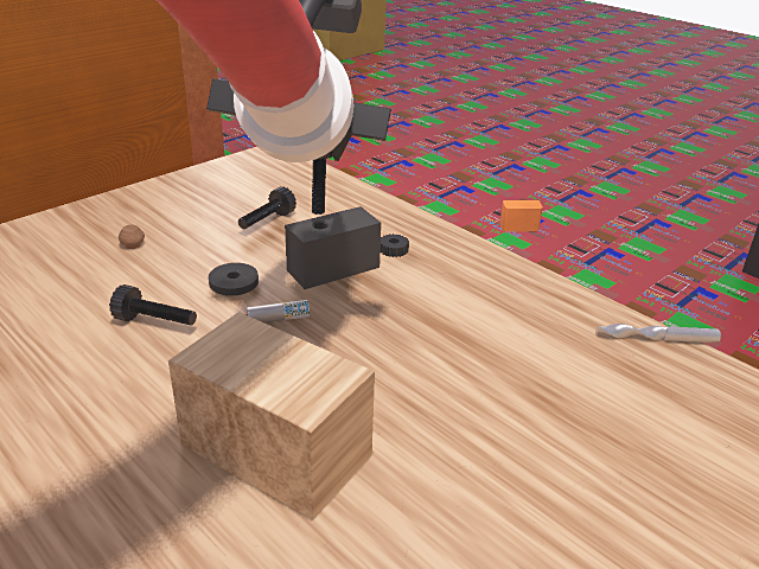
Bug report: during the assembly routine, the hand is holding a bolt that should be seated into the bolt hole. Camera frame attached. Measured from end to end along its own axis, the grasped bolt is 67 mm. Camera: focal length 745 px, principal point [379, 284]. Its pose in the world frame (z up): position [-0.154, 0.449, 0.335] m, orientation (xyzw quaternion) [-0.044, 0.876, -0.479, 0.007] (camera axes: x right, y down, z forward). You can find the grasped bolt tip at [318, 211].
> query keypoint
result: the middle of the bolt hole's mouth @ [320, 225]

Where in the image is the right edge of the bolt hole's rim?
[327, 224]
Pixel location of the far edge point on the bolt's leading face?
[318, 208]
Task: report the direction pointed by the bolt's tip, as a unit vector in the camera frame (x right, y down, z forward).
[-0.07, 0.84, 0.54]
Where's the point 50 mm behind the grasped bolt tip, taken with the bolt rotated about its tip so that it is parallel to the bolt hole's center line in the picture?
[317, 158]
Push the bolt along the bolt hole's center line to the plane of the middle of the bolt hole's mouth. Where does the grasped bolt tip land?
[318, 223]
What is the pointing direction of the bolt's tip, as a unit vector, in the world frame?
[0.04, 0.00, -1.00]
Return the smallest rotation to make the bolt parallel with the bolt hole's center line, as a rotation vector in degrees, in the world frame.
[0, 2, 0]
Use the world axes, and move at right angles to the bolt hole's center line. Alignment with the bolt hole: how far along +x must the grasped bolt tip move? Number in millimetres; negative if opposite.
-2.5
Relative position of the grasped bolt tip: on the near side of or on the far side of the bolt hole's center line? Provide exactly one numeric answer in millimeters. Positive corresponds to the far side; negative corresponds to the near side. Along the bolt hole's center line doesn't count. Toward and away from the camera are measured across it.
3.2
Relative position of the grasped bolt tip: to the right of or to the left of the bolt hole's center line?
left
